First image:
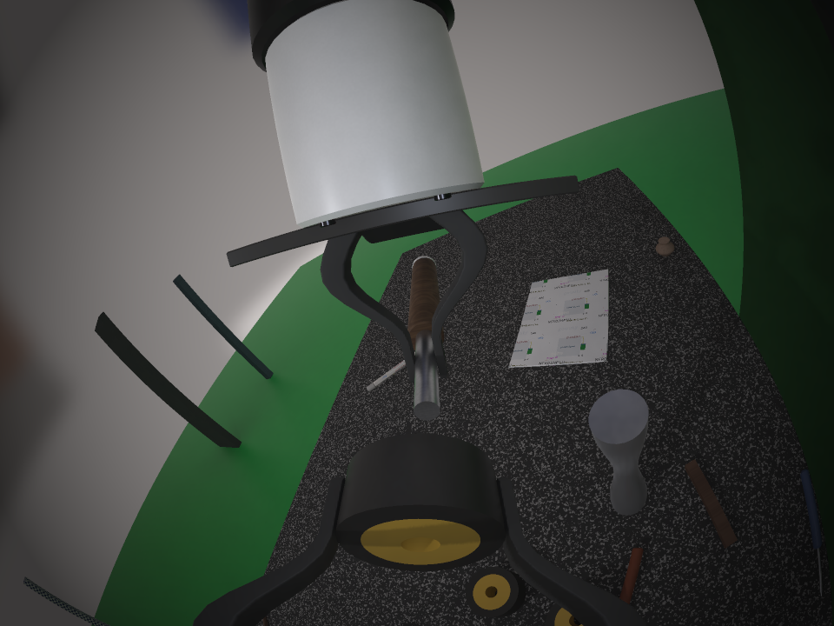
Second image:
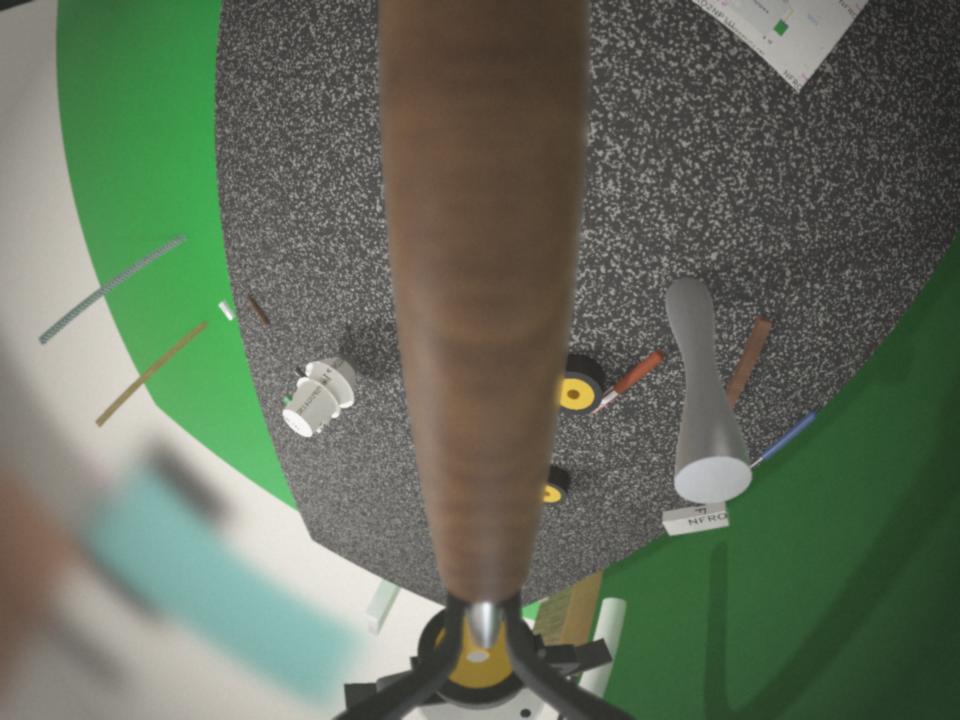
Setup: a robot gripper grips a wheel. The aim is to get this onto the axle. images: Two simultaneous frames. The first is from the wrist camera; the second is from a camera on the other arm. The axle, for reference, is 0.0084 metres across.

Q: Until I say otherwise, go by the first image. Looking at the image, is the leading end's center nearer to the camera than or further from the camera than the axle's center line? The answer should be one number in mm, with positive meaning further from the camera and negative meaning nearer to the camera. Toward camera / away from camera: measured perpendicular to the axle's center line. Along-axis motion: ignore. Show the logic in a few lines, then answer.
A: The first image: leading end at (420, 479), axle at (426, 411)
The second image: leading end at (477, 649), axle at (484, 634)
Let g be the gap along the axis, d the offset away from the first image's camera, and s the offset to the right in the first image
s ≈ -1.8 mm
In the first image it looks 18.6 mm out along the axis: 0.69 g + 0.73 d + 0.01 s = 18.6
In the second image it looks 5.3 mm out along the axis: 0.29 g - 0.94 d - 0.19 s = 5.3
Solving: g = 24.5 mm, d = 2.3 mm
So: 2.3
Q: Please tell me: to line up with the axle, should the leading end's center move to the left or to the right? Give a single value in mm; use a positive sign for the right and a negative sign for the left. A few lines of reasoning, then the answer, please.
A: Leading end at (420, 479), axle at (426, 411)
Gap along the axis ≈ 24.8 mm
Pushed straight on, it lands at (421, 416)
Its miss has a component of 5.8 px to the left
Scale that way ≈ 3.16 px/mm
Offset = 5.8 / 3.16 = 1.8 mm
So: 1.8
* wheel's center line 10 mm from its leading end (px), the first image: (420, 510)
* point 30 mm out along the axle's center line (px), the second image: (484, 658)
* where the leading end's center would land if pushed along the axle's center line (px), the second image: (475, 628)
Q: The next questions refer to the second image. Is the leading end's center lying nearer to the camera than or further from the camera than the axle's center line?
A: further
